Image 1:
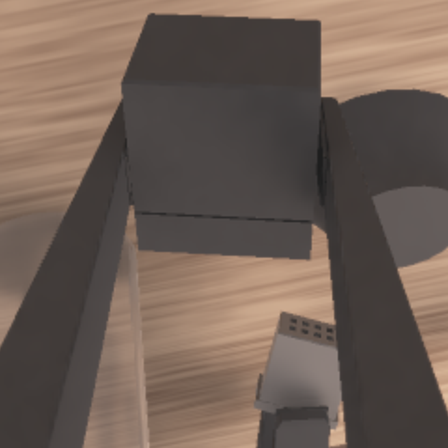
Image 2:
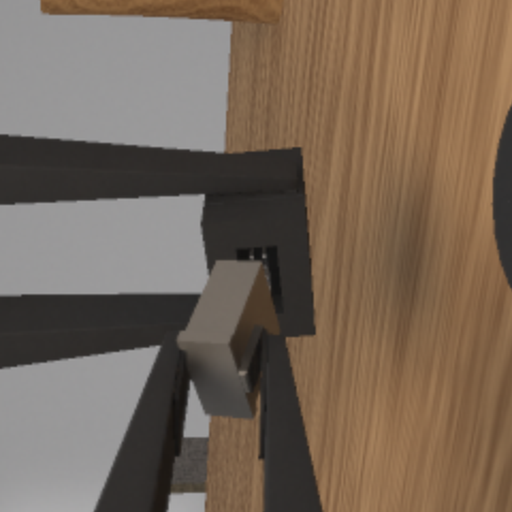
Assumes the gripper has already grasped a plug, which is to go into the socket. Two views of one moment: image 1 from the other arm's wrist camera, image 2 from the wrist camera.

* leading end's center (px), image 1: (317, 331)
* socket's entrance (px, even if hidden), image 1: (230, 211)
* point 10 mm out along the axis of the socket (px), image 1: (230, 252)
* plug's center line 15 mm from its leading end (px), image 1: (299, 392)
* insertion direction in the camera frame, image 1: [0.01, -0.85, -0.53]
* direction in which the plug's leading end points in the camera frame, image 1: [0.23, -0.93, -0.28]
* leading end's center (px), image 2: (249, 295)
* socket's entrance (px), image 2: (260, 281)
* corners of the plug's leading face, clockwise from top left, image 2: (217, 258), (262, 260), (280, 329), (238, 326)
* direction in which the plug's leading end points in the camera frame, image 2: [0.27, -0.69, 0.68]
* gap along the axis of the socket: 31.3 mm
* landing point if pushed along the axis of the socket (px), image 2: (254, 206)
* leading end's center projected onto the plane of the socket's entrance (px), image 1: (326, 214)
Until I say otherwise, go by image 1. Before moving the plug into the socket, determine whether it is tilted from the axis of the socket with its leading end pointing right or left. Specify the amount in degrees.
right, 12°
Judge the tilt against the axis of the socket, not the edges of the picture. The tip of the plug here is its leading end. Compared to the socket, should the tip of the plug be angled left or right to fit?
Left.
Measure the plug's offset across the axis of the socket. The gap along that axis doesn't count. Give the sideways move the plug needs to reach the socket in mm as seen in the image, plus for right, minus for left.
-17.0 mm
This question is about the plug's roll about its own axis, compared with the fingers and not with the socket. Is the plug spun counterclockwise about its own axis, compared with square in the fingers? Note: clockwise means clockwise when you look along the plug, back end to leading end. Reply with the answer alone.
yes
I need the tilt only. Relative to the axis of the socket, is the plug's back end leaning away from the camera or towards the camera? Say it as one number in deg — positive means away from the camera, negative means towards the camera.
-16
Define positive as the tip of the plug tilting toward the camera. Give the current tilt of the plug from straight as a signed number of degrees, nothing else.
-16
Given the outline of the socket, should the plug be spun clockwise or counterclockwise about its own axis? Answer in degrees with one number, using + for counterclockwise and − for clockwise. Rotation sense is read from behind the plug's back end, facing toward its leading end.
-4
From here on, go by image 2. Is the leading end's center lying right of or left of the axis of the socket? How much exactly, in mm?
left, 1.8 mm
